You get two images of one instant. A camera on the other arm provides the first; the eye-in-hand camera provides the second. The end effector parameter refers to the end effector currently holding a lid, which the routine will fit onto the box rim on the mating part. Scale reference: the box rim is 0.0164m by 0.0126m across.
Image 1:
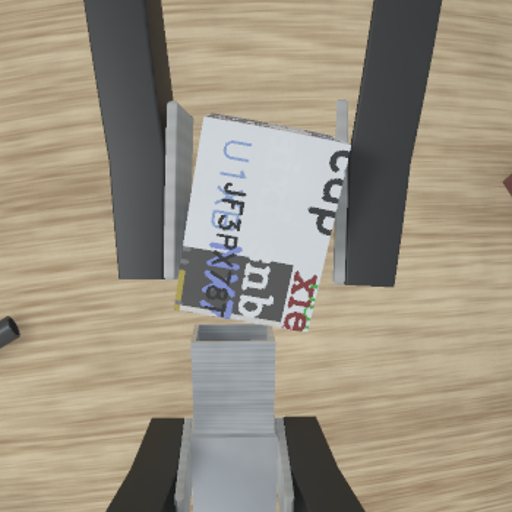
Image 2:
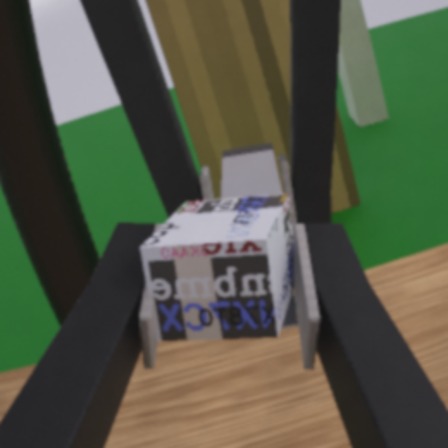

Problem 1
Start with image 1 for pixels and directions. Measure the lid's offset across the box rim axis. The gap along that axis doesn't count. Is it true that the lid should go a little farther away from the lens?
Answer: Yes

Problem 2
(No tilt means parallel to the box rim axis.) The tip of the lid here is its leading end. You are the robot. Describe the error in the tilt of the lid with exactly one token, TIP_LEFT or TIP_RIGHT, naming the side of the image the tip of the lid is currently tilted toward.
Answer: TIP_LEFT

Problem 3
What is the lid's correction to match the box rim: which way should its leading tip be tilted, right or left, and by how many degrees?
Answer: Right, 10 degrees

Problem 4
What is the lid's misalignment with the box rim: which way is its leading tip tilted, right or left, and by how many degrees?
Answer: Left, 10 degrees

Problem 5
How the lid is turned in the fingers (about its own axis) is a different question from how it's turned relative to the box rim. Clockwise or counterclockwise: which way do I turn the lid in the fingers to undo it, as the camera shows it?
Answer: clockwise

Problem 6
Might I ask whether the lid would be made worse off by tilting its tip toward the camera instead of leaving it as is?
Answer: No

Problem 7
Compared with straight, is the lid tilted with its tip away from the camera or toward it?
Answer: It's tilted with its tip away from the camera.

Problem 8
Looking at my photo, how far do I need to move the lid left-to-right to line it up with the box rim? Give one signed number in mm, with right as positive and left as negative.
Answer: -2 mm

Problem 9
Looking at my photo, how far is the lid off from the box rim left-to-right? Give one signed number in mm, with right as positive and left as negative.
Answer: +2 mm

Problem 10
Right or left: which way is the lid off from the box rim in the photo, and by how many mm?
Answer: Right, 2 mm
